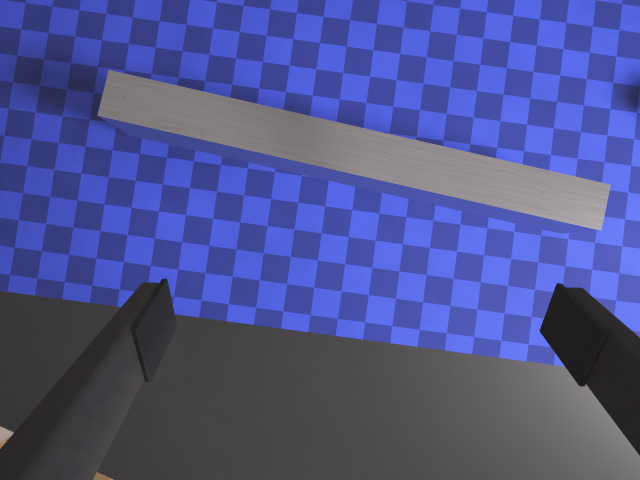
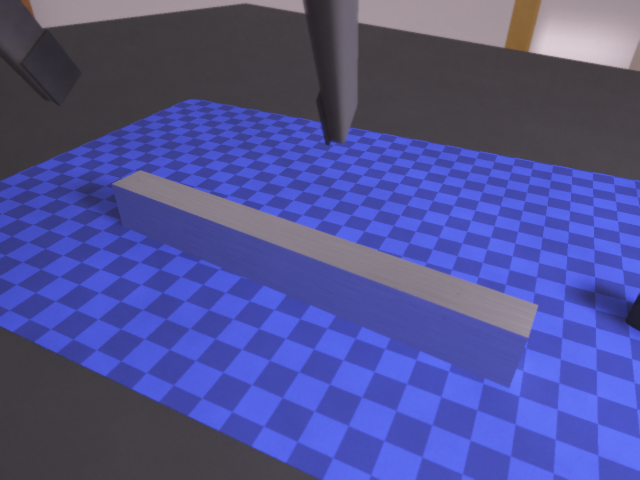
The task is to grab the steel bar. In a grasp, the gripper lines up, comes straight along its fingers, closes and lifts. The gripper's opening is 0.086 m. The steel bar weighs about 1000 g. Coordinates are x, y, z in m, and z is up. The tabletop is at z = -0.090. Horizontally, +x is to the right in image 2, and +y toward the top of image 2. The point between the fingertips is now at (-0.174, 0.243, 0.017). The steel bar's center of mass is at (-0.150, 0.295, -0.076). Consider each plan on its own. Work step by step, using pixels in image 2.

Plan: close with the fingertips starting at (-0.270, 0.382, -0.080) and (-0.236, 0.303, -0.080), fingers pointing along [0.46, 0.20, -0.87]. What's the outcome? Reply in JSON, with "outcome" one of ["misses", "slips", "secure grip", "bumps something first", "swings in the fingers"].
Open fingertips: (112, 181) and (122, 253)
Their height above the table: 0.010 m
Way in: clear.
The fingers overlap it by 0.008 m from their tips.
They meet a corner or a slope.
That's too steep for friction to hold.
Answer: {"outcome": "slips"}

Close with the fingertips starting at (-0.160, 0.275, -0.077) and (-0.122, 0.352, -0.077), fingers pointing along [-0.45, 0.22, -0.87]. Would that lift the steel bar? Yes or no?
Open fingertips: (265, 284) and (341, 203)
Their height above the table: 0.013 m
Way in: clear.
The fingers overlap it by 0.022 m from their tips.
Width at the pads: 0.020 m
Once gripped, the pads press on it head-on.
Weight: about 1000 g
Center of mass: (288, 257)
The pads can hold that.
Answer: Yes
